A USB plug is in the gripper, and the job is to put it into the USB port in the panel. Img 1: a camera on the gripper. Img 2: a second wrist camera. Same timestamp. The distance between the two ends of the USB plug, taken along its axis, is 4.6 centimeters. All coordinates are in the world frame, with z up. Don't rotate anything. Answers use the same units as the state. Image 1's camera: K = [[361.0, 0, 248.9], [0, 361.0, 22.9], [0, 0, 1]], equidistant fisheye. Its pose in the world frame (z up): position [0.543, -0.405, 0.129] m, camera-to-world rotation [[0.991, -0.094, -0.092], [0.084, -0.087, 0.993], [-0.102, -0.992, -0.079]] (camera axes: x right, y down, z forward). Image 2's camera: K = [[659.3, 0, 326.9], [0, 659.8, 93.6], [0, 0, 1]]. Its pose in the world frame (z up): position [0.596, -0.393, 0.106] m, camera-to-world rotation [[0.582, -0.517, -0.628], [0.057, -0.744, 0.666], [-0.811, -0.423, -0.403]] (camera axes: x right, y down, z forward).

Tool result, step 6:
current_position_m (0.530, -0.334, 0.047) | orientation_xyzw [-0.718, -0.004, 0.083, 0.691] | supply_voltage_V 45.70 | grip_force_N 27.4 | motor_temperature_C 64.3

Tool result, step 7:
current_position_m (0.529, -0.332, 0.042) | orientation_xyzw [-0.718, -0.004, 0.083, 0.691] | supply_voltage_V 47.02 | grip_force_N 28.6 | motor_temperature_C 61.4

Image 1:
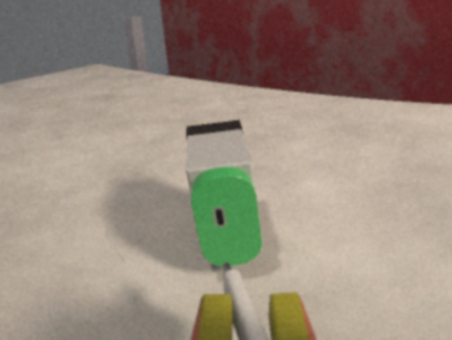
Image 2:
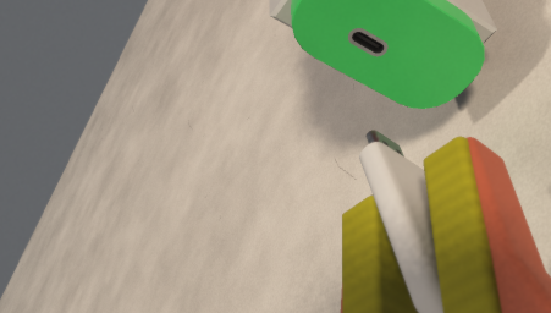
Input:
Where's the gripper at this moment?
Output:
(0.529, -0.332, 0.042)
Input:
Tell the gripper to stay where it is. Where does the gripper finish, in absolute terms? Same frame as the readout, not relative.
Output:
(0.529, -0.332, 0.042)
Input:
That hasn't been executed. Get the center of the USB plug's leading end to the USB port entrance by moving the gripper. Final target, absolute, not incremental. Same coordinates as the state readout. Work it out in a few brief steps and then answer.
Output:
Now at (0.529, -0.332, 0.042)
Move by (-0.008, 0.035, -0.002)
x: 0.529 - 0.008 = 0.521
y: -0.332 + 0.035 = -0.297
z: 0.042 - 0.002 = 0.040
So: (0.521, -0.297, 0.040)
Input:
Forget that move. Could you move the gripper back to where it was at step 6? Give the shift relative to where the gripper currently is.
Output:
(0.001, -0.002, 0.005)
